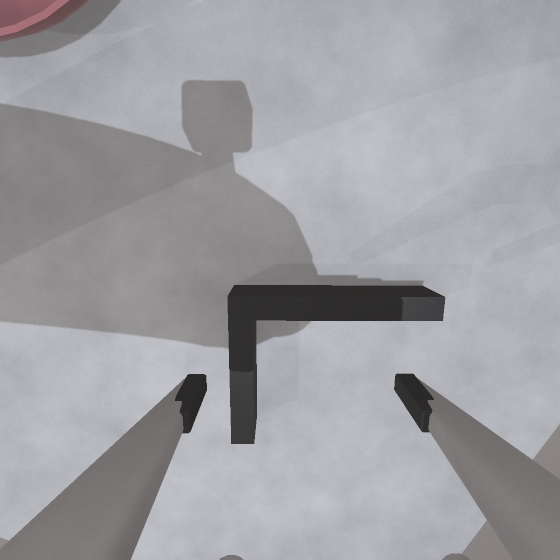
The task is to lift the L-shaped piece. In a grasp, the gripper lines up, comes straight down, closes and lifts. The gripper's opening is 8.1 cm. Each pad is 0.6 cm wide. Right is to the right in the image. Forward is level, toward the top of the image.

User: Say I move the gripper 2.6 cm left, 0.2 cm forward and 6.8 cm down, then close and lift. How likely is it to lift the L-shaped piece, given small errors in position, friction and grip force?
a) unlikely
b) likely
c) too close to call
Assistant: b
